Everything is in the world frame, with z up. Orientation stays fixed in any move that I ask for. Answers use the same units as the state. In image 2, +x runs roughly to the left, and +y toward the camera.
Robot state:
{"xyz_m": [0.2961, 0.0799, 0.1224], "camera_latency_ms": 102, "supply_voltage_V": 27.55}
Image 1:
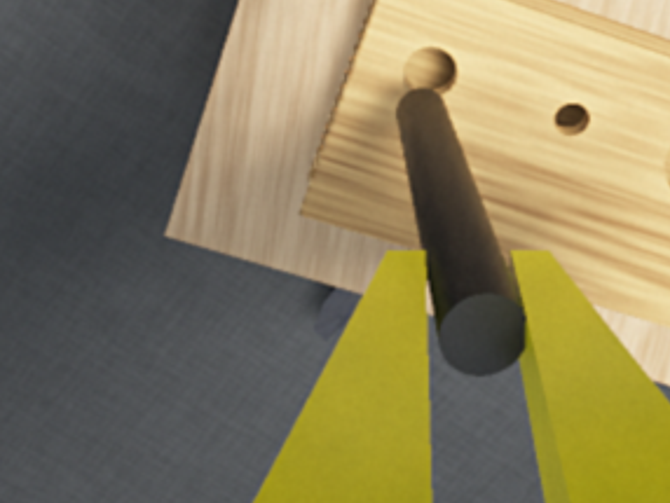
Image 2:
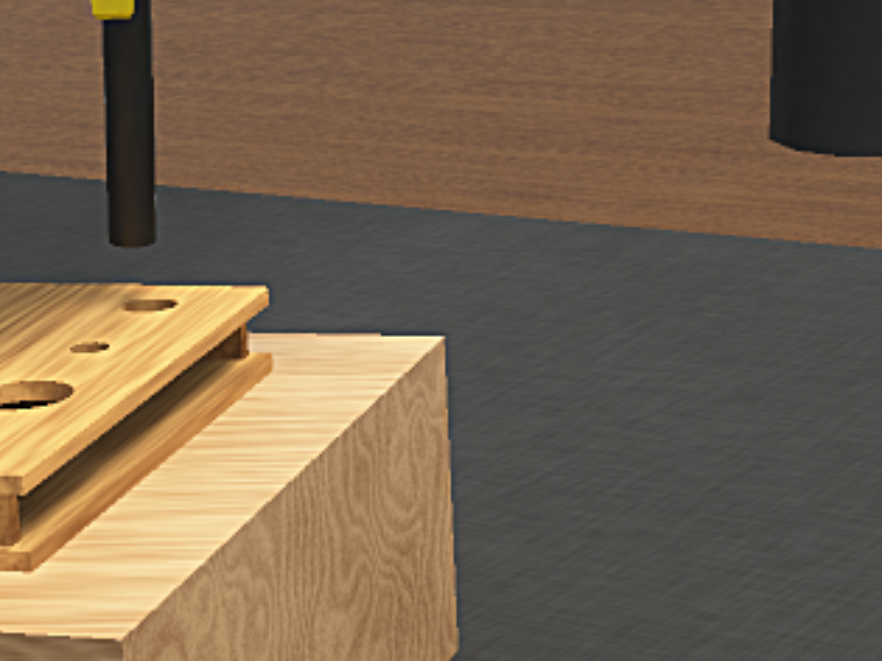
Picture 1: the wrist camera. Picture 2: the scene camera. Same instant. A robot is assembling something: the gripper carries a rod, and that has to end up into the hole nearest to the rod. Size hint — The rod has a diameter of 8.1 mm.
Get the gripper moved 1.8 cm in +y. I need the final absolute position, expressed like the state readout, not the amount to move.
[0.2961, 0.0979, 0.1224]
